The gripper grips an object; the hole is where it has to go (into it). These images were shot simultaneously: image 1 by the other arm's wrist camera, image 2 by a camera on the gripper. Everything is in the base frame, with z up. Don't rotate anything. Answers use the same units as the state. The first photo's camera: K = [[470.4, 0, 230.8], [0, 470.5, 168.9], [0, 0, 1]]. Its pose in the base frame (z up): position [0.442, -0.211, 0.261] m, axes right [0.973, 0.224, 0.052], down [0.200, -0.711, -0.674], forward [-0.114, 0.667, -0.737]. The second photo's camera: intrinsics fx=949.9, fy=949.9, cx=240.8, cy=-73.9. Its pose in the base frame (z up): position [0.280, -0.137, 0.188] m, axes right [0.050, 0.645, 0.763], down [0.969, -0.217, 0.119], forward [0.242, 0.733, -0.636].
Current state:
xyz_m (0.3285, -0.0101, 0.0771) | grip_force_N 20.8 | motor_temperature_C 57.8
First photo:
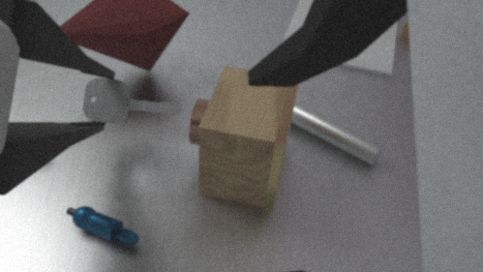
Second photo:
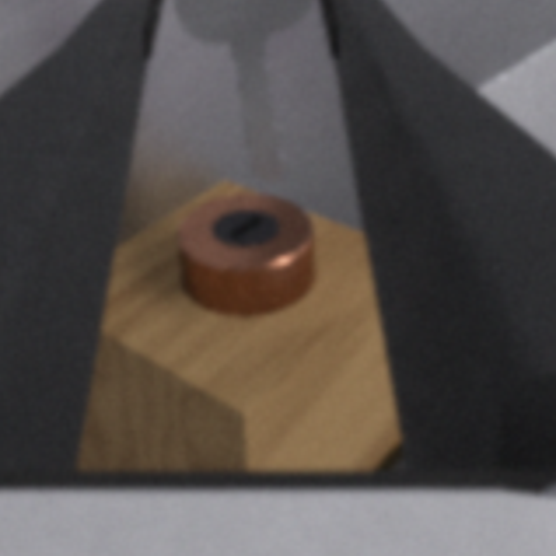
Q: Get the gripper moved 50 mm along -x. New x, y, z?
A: (0.2785, -0.0101, 0.0771)
